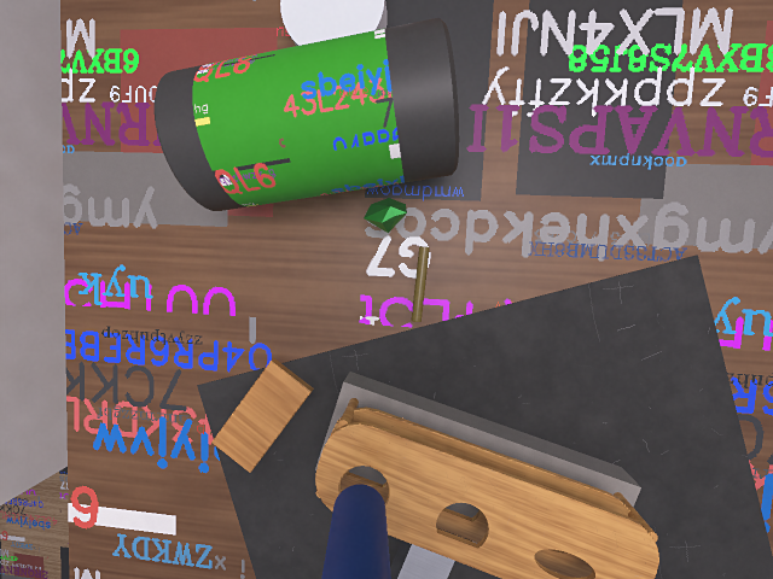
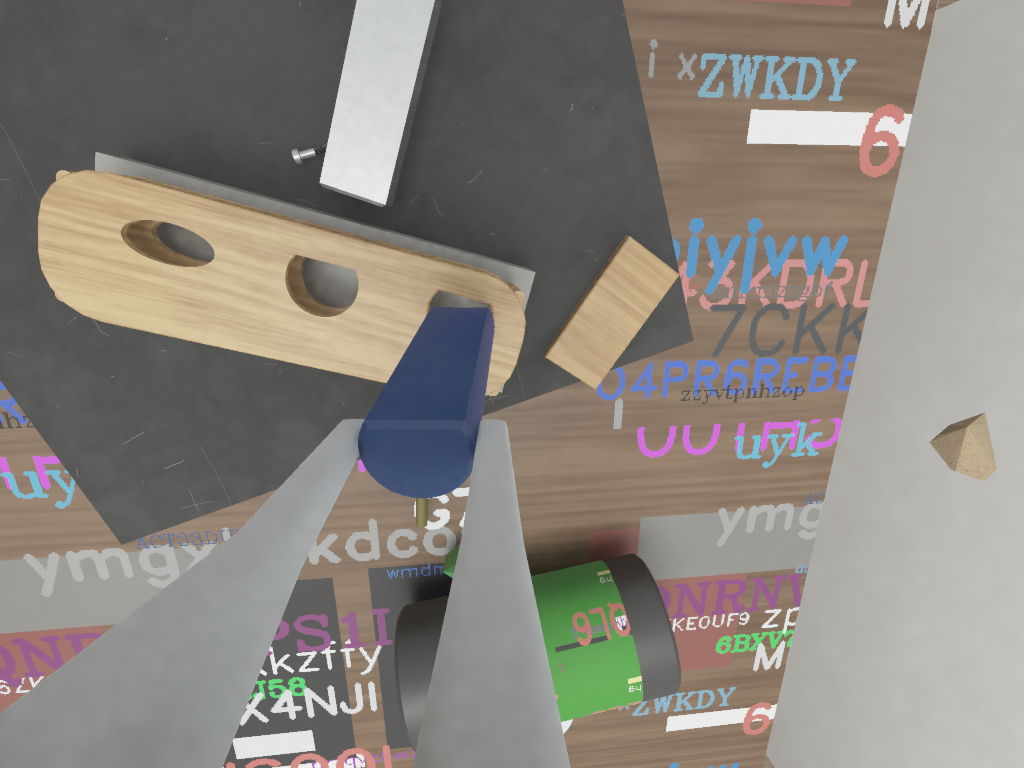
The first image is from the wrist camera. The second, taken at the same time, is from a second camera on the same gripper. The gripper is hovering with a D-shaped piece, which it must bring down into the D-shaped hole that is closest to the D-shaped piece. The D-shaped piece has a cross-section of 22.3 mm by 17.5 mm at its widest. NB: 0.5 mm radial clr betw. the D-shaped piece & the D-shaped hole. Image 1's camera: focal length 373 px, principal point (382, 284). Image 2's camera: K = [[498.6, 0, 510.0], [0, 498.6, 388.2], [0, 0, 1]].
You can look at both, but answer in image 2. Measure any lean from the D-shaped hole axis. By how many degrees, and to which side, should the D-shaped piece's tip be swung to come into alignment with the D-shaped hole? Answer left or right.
8 degrees, left
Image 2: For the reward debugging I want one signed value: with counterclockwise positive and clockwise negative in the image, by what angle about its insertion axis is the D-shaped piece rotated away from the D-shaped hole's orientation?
16°
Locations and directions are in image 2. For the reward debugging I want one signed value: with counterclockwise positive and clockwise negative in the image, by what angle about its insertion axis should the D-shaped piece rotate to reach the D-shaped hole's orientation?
-16°
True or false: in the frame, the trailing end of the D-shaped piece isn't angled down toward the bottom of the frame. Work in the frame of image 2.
False
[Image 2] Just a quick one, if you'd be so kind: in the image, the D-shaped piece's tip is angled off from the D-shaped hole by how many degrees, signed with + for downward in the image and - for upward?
-6°
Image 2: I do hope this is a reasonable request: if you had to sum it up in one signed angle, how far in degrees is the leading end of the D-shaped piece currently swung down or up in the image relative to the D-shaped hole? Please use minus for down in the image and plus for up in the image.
+6°
